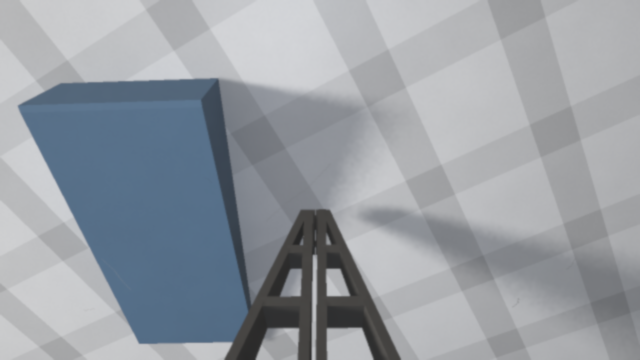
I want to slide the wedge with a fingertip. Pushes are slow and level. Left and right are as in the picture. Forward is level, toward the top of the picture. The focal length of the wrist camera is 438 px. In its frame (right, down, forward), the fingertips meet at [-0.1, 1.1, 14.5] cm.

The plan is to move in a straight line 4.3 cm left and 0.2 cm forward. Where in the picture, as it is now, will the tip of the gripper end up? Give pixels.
[184, 209]

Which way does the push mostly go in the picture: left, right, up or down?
left

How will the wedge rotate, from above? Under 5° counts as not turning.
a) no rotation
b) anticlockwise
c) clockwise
a

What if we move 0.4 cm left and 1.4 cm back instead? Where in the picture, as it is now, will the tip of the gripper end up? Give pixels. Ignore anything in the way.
[304, 247]
